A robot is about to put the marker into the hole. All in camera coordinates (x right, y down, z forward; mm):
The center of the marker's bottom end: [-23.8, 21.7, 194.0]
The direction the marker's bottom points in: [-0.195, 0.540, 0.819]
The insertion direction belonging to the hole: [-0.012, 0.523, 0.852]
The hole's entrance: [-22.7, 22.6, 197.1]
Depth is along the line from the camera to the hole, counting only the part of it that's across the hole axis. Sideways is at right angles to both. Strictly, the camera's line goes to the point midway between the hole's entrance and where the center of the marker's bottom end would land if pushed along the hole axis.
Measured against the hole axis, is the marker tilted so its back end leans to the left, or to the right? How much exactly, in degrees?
Right, 10.7°

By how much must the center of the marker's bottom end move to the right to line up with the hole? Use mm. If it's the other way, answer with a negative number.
1.3

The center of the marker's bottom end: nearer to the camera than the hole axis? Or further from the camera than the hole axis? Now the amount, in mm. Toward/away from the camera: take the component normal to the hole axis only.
Nearer, 0.5 mm
